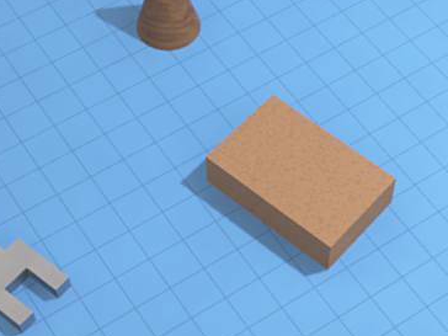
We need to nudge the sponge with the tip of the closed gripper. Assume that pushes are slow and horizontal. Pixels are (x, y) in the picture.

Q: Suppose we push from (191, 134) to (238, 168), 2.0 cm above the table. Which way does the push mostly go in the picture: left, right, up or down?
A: right

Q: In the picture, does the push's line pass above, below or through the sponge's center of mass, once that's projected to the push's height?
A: Below it

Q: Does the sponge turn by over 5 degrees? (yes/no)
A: yes
